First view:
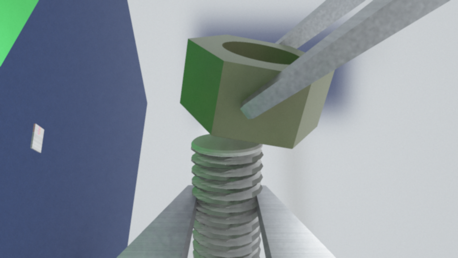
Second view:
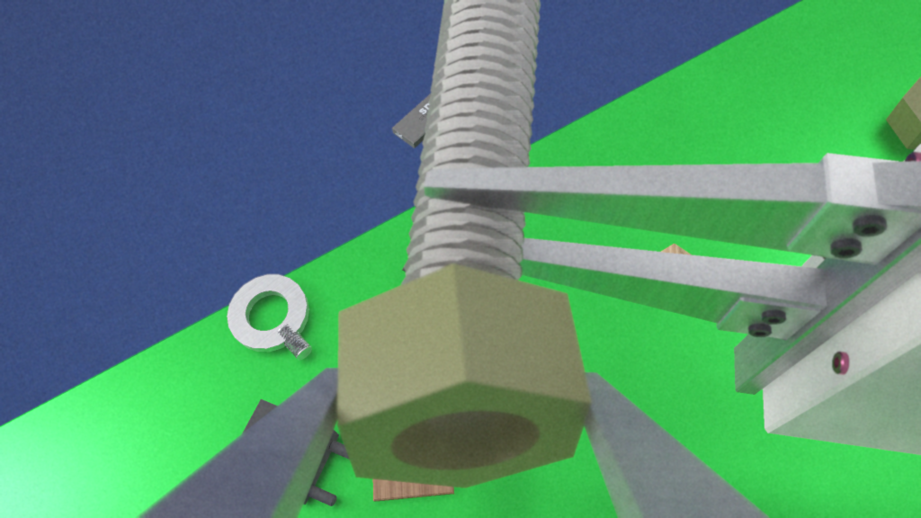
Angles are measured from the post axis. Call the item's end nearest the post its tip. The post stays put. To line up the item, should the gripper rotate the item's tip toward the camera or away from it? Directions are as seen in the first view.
Rotate the tip 11° toward the camera.
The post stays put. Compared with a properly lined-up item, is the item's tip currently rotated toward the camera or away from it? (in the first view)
The tip is rotated 11° away from the camera.
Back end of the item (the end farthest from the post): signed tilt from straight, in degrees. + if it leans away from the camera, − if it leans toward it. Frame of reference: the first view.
-11°
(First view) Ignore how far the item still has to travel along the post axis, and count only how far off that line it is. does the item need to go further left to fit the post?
yes
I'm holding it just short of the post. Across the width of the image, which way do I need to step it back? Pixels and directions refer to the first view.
To the left.
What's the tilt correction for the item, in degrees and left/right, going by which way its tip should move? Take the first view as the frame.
10° right
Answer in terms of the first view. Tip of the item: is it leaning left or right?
Left.
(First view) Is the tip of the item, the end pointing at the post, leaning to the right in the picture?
No
